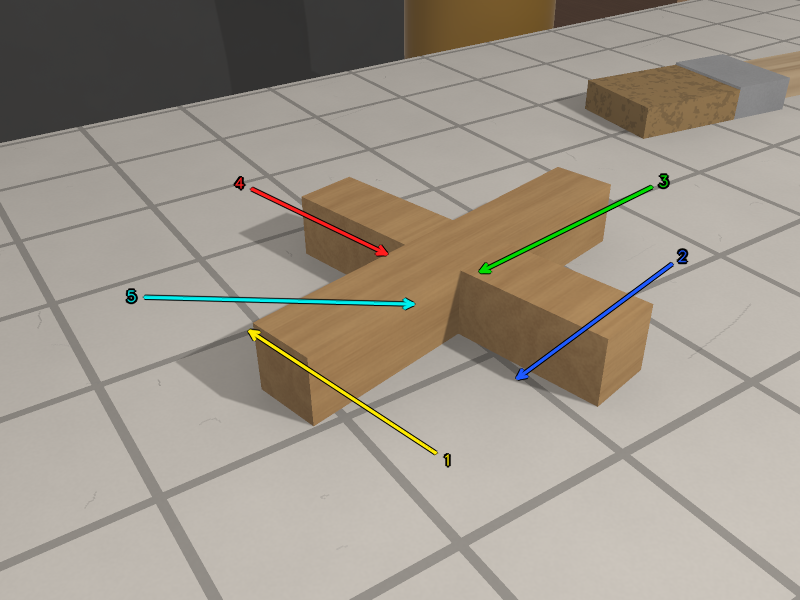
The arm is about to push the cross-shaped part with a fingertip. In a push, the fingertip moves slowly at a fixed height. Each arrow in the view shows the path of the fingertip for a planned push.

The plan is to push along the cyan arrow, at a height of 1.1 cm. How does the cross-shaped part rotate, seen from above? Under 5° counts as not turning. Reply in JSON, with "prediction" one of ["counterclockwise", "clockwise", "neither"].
{"prediction": "counterclockwise"}

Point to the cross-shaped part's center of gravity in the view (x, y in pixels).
(455, 275)
